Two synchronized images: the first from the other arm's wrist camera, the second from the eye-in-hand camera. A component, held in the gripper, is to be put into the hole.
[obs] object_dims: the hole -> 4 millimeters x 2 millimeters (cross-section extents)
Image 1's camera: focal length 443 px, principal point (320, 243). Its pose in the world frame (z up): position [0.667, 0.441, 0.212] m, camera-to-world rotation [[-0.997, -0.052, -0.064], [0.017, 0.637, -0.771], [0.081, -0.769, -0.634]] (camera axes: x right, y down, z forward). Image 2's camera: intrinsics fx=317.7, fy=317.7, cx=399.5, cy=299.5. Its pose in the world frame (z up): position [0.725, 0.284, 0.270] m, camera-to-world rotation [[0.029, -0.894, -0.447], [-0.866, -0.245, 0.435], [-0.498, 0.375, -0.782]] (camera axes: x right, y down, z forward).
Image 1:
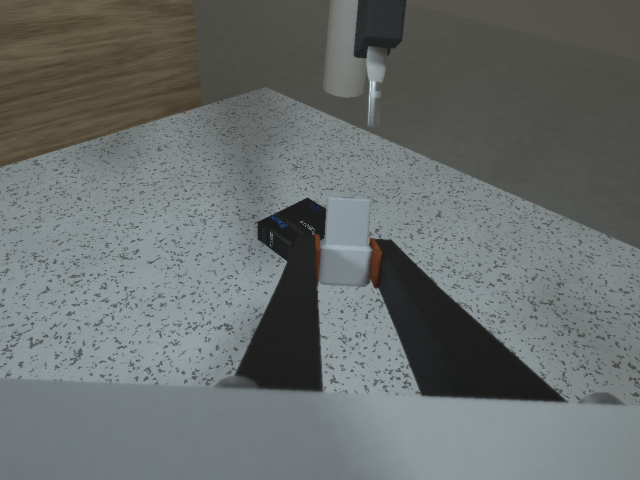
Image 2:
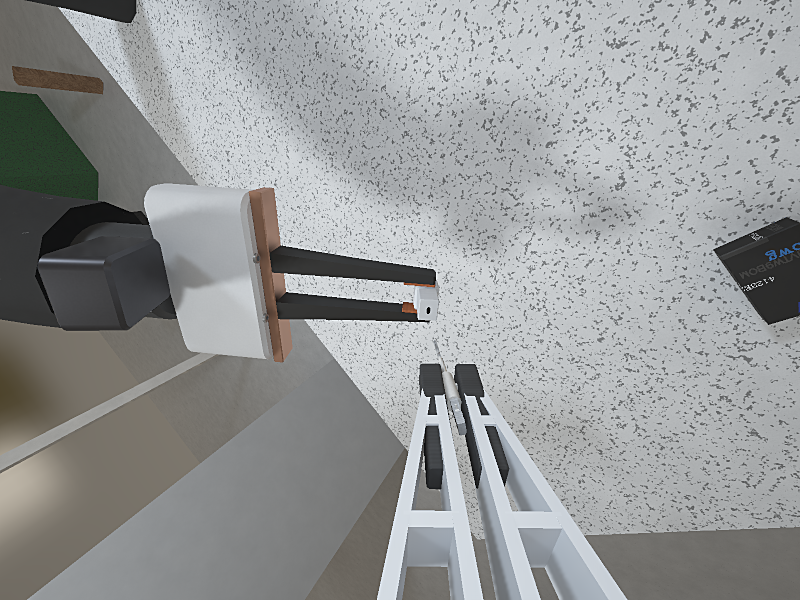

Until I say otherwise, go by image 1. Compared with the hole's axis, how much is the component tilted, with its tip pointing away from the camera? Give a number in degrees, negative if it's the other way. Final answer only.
-5

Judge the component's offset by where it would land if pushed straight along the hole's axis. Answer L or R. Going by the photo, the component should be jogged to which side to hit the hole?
L

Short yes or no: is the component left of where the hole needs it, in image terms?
No

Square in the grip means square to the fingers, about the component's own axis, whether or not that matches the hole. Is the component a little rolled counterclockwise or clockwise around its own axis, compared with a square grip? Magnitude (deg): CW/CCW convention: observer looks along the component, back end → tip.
Unclear from this view: somewhere between 12° clockwise and 21° counterclockwise. I'd look again from closer, or from another side.

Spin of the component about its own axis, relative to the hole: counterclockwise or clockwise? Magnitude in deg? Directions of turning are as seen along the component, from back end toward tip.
Hard to tell from this view: probably between 2° clockwise and 31° counterclockwise. A closer look or another angle would help.
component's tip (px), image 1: (372, 126)
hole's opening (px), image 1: (348, 197)
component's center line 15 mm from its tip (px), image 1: (376, 70)
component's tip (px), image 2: (435, 343)
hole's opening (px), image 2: (428, 310)
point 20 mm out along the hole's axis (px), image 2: (431, 332)
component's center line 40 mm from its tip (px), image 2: (456, 411)
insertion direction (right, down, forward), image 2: [0.00, -0.45, 0.89]
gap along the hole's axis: 20 mm
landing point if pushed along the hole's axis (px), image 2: (431, 320)
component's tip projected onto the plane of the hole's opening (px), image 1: (367, 198)

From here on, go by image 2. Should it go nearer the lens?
Yes

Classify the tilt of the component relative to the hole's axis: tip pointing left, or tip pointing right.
left
